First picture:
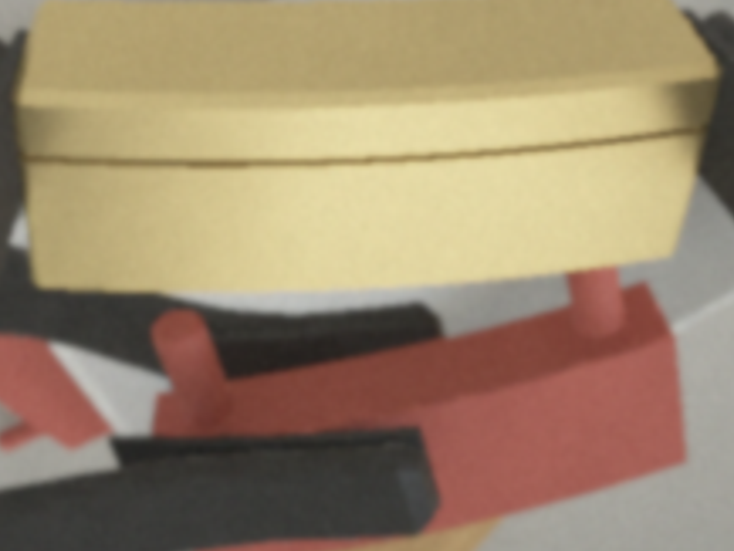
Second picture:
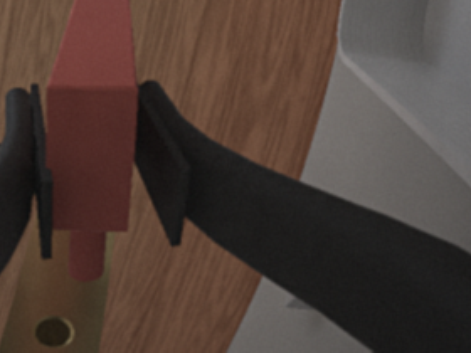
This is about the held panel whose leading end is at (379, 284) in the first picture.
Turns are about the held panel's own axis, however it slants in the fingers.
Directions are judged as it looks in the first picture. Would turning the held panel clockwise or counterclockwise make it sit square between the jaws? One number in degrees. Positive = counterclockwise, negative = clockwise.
-11.3
